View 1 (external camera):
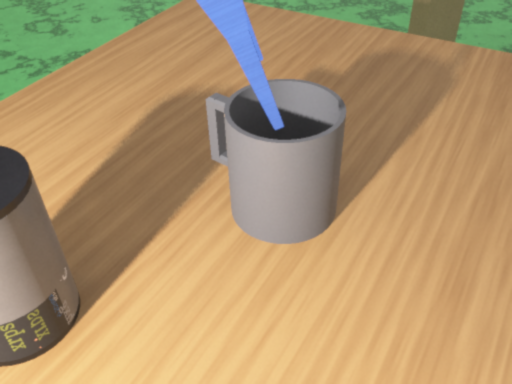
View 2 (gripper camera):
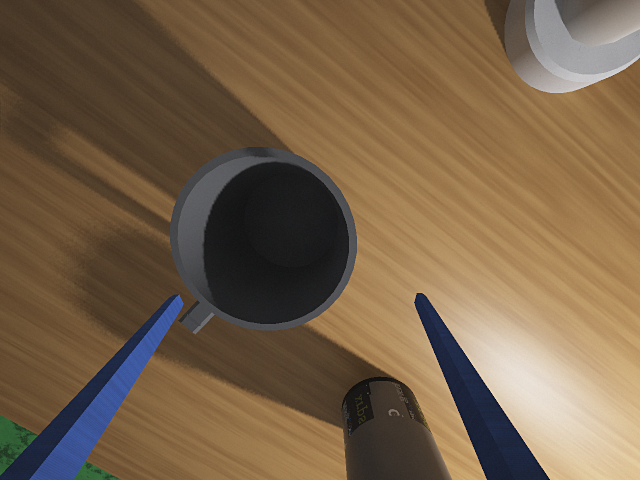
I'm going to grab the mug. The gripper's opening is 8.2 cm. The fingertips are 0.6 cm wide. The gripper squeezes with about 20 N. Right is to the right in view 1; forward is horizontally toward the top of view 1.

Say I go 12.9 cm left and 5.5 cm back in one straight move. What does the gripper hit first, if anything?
Nothing
